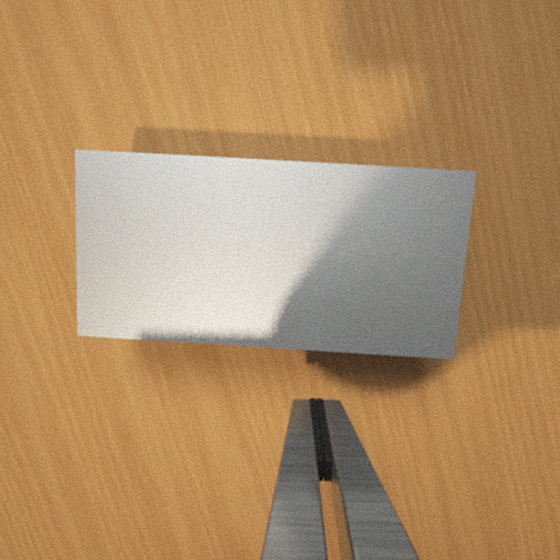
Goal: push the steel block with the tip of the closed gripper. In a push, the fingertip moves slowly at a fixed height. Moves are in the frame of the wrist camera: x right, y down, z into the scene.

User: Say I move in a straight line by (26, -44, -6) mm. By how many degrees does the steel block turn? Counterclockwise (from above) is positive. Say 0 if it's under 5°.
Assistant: 23

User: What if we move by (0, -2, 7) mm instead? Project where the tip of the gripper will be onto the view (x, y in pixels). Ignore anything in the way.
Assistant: (313, 394)

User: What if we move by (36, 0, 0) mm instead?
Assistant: (422, 407)

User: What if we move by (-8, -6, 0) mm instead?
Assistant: (292, 388)

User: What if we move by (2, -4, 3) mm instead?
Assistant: (320, 392)

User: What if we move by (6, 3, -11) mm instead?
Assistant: (338, 429)
